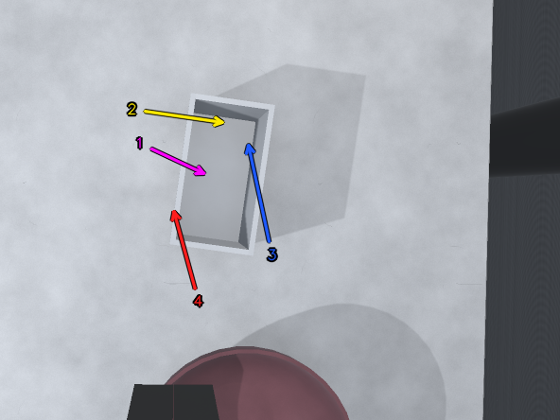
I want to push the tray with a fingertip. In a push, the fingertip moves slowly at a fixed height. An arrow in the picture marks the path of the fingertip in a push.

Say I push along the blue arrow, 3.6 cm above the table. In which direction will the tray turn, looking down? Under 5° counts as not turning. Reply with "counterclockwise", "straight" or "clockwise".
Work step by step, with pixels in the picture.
The push goes from (269, 241) to (248, 145).
In the picture, it goes mostly up.
The center of mass is at (217, 176).
The push's line passes right of the center of mass.
Pushing up, right of the center of mass, turns it counterclockwise.
Answer: counterclockwise
